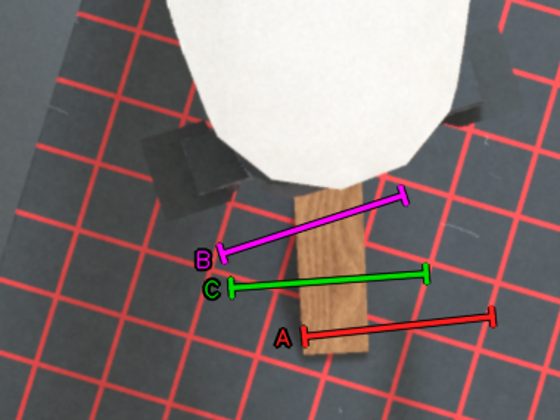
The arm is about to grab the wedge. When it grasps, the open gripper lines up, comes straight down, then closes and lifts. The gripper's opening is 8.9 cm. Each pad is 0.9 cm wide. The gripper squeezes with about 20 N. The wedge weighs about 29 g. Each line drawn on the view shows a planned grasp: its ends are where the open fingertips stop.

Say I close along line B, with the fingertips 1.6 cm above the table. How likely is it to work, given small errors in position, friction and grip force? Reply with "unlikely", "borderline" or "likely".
likely
